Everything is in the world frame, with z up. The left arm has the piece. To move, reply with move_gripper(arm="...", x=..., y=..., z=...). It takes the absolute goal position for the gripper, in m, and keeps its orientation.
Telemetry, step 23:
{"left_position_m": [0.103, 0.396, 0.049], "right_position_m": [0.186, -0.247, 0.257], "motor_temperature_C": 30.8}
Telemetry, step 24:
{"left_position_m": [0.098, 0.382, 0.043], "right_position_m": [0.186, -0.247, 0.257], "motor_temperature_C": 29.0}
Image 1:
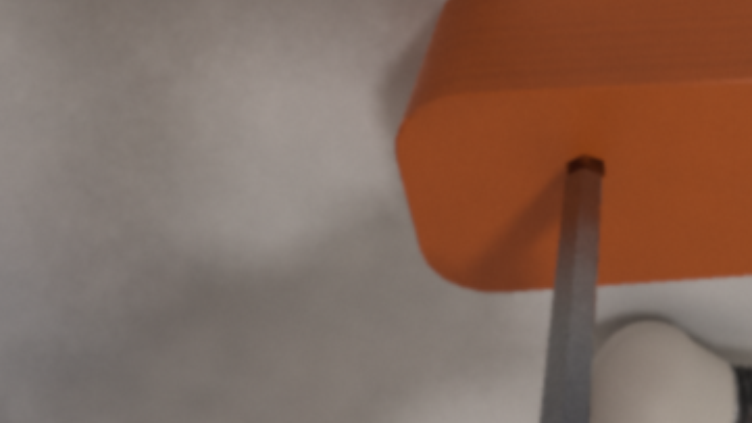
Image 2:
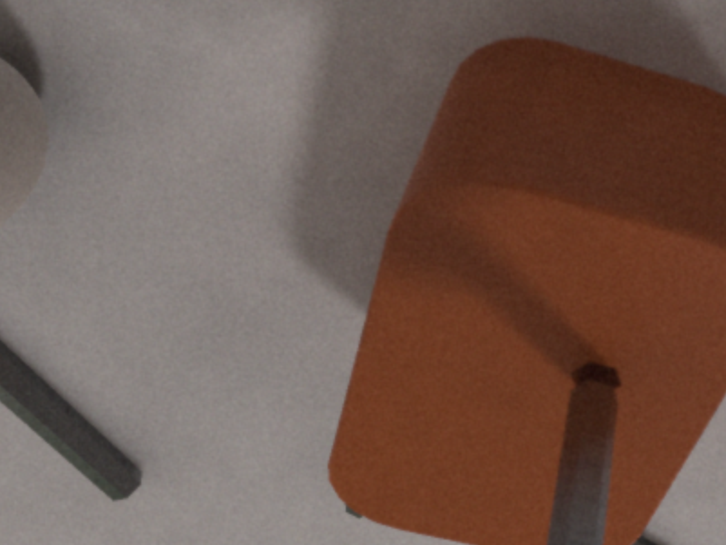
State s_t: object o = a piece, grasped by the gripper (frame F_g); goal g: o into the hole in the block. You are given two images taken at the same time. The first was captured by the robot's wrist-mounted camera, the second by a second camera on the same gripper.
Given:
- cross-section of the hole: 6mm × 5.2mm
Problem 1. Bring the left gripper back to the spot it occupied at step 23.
move_gripper(arm="left", x=0.103, y=0.396, z=0.049)
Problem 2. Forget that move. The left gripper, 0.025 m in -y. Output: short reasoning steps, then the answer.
Now at [0.098, 0.382, 0.043]
Move by [0.000, -0.025, 0.000]
x: 0.098 + 0.000 = 0.098
y: 0.382 - 0.025 = 0.357
z: 0.043 + 0.000 = 0.043
So: move_gripper(arm="left", x=0.098, y=0.357, z=0.043)
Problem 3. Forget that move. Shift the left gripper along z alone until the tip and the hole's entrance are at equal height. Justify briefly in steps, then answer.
Now at [0.098, 0.382, 0.043]
Move by [0.000, 0.000, -0.002]
x: 0.098 + 0.000 = 0.098
y: 0.382 + 0.000 = 0.382
z: 0.043 - 0.002 = 0.041
So: move_gripper(arm="left", x=0.098, y=0.382, z=0.041)
